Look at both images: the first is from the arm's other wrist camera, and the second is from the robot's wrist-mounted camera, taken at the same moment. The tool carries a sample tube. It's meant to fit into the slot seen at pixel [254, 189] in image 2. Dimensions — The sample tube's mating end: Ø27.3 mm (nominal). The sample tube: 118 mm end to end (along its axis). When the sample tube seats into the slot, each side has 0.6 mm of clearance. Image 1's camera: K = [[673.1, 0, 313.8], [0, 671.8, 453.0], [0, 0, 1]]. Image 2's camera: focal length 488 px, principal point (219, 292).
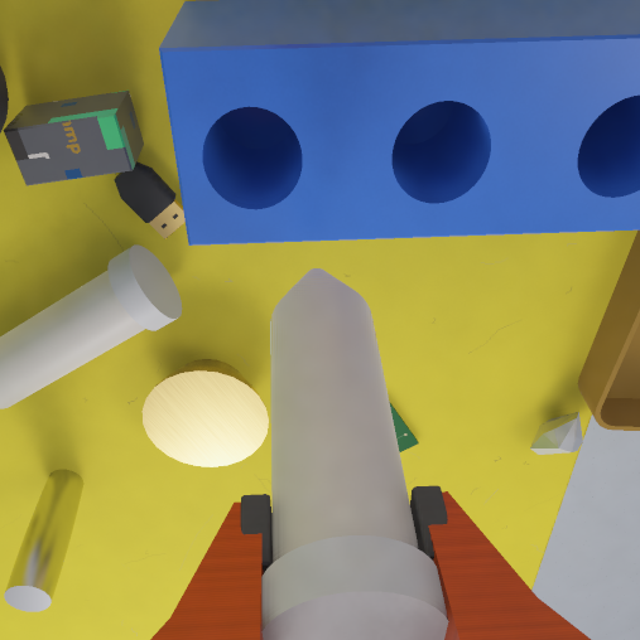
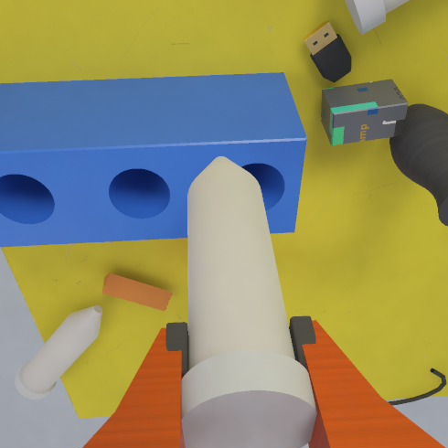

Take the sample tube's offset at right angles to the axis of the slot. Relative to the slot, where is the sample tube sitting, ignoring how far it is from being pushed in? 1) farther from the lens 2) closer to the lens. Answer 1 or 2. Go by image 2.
2
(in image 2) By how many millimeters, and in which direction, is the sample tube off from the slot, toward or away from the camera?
29 mm toward the camera
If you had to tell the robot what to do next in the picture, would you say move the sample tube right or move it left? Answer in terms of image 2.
I'd say move it right.
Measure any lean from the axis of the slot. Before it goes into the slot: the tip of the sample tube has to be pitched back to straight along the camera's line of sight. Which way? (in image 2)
Toward the lens
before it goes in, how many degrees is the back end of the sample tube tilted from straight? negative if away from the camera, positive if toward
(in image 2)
+2°
